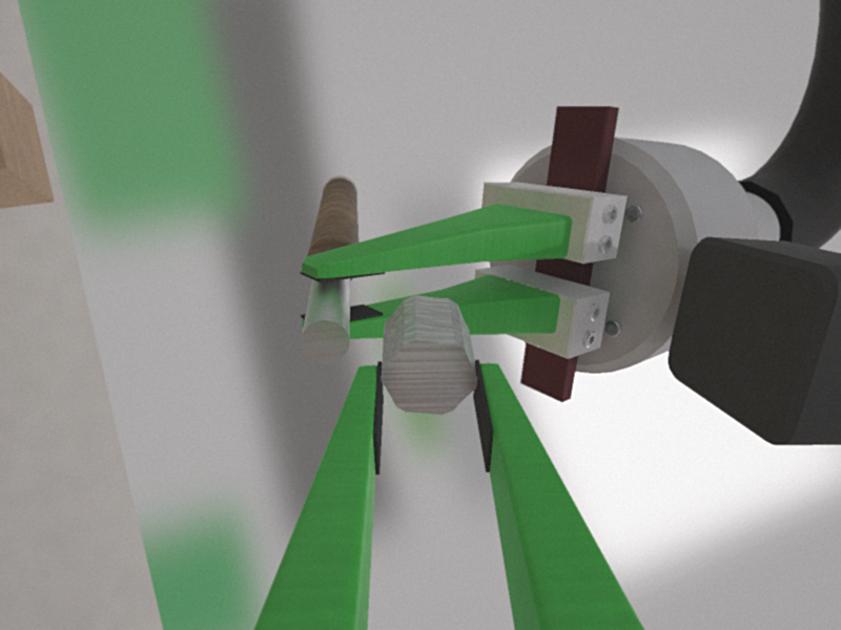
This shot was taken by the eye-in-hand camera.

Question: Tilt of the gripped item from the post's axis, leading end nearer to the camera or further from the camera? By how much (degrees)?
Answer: nearer, 7 degrees
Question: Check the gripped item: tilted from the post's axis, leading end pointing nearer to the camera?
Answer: yes
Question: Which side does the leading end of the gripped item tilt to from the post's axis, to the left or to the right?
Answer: right
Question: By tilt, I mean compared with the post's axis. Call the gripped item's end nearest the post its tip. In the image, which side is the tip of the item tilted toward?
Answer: Right
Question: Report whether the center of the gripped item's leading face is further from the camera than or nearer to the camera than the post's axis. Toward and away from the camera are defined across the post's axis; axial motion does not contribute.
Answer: nearer
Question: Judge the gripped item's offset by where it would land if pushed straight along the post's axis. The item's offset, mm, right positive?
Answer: 17.8 mm
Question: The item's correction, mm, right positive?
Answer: -17.8 mm
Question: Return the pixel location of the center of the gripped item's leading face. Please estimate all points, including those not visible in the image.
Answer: x=426, y=330
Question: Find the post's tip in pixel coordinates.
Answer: x=325, y=342
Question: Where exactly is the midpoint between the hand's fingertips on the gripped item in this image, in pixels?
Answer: x=428, y=379
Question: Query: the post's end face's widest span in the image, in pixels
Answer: 49 px
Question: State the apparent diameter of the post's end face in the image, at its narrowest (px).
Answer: 42 px
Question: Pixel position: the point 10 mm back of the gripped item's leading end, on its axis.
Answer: x=428, y=363
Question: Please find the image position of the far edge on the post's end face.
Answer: x=328, y=362
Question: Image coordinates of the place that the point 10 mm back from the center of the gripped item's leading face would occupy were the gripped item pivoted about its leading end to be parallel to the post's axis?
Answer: x=434, y=357
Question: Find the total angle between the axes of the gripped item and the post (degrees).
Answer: 9 degrees
